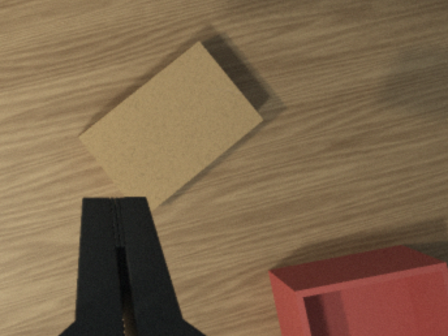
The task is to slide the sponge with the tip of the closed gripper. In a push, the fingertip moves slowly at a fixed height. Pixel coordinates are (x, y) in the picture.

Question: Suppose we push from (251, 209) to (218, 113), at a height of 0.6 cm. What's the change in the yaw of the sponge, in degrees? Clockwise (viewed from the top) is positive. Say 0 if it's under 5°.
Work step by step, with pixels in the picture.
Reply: In the picture, it goes mostly up.
The center of mass is at (167, 127).
The push's line passes right of the center of mass.
Pushing up, right of the center of mass, turns it counterclockwise.
Answer: -26
